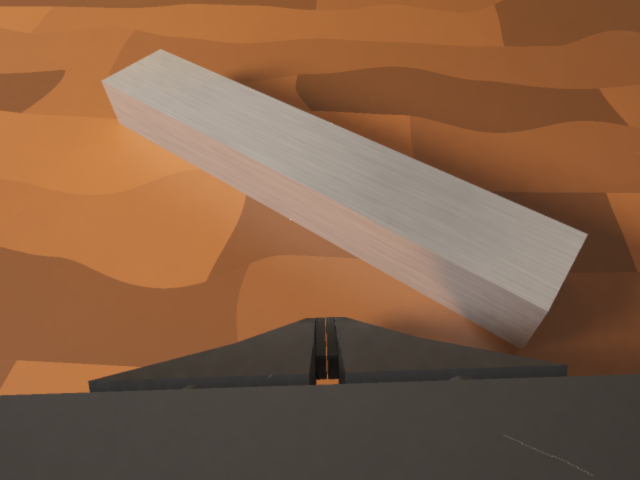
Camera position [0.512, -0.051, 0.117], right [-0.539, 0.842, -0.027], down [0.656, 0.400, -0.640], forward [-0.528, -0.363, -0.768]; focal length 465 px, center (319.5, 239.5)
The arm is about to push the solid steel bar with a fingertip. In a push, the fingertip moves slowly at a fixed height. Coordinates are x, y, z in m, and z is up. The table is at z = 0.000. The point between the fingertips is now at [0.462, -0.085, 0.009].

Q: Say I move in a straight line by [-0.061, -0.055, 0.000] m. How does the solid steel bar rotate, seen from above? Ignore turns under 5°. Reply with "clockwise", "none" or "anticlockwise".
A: none

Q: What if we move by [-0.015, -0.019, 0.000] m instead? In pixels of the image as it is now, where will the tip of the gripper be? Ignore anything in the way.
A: [297, 259]

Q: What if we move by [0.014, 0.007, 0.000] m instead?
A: [319, 384]

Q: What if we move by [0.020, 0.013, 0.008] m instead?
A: [325, 406]

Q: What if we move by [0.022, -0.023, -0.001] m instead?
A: [206, 352]

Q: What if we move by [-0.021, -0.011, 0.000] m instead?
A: [332, 256]
